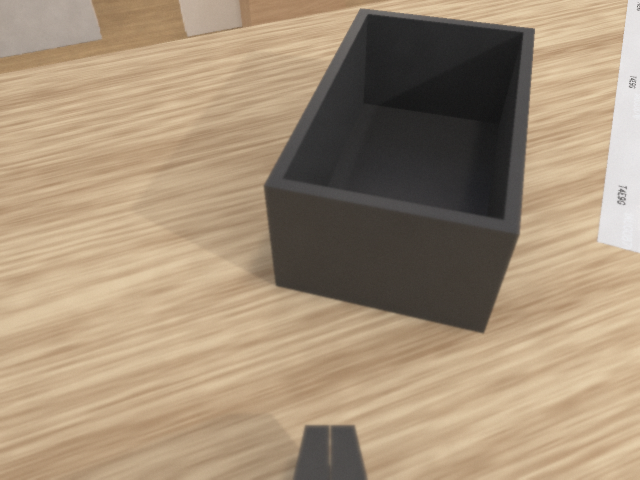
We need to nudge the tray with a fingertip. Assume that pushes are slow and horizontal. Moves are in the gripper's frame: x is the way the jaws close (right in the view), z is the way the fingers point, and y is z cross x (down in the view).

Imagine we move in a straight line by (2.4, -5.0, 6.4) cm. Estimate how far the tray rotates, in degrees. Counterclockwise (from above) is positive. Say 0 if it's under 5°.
0
